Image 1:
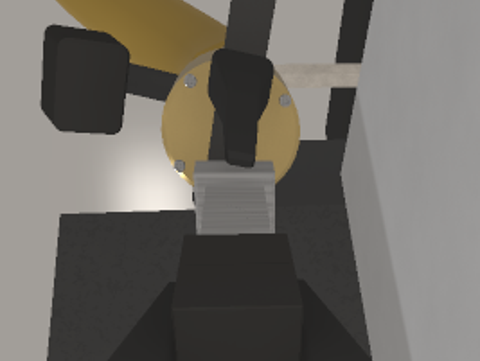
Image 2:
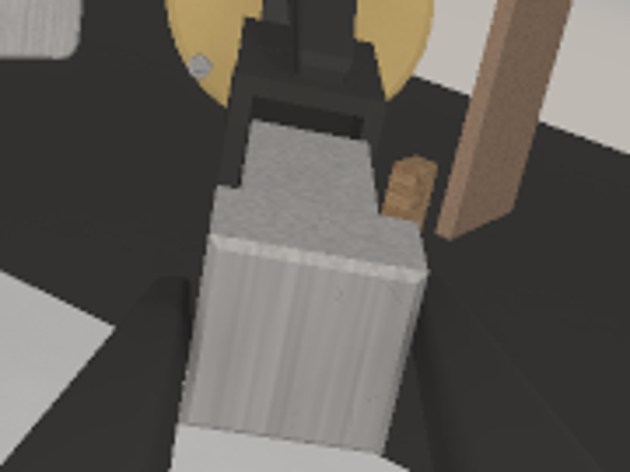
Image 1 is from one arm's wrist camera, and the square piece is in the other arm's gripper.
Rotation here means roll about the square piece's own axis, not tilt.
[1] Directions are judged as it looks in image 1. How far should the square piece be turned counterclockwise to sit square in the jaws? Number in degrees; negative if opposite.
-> -11

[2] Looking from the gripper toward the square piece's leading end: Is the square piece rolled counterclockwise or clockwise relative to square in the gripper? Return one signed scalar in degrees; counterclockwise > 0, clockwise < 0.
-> -11

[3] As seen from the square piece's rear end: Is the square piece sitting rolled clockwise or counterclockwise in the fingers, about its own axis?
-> Clockwise

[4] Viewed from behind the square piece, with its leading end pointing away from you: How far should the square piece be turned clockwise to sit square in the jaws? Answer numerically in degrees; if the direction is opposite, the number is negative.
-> -11
